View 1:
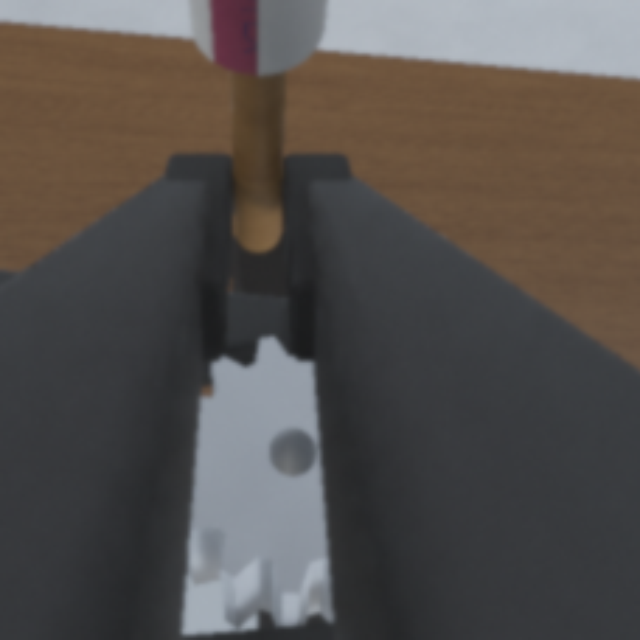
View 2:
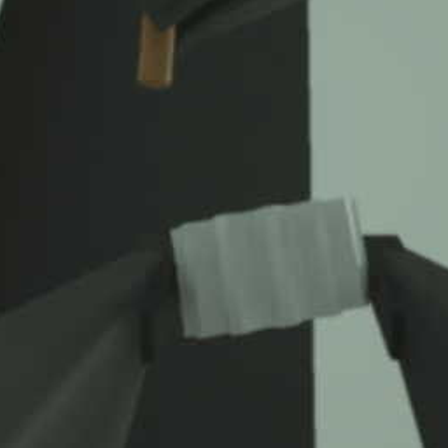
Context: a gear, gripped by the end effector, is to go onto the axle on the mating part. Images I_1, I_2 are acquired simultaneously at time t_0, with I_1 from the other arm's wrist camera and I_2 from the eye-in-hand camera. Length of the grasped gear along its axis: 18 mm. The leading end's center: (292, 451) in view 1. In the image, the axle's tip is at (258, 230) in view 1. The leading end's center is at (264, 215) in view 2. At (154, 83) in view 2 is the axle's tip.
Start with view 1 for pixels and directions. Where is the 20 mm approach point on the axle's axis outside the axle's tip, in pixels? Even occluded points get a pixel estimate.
(258, 289)
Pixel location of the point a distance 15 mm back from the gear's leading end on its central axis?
(291, 499)
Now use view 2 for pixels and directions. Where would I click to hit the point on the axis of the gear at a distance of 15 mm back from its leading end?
(277, 297)
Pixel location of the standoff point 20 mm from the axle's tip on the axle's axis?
(146, 190)
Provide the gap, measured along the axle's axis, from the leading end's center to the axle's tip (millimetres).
24 mm
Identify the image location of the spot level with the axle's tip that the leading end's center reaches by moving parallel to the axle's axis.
(268, 93)
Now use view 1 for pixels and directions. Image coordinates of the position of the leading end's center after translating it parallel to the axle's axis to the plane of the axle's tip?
(298, 399)
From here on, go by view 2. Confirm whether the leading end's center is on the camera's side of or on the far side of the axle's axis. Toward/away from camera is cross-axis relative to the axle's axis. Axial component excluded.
far side
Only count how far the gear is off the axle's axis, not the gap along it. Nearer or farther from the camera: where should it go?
nearer
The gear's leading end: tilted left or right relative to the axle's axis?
left
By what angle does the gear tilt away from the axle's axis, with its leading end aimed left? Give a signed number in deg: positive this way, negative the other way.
11
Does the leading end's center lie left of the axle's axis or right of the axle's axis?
right
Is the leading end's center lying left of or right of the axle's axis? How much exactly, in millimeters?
right, 21 mm
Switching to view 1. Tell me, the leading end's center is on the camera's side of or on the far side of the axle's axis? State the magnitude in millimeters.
camera's side, 21 mm
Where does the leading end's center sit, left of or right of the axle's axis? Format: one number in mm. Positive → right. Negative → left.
6
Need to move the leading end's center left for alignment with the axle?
yes
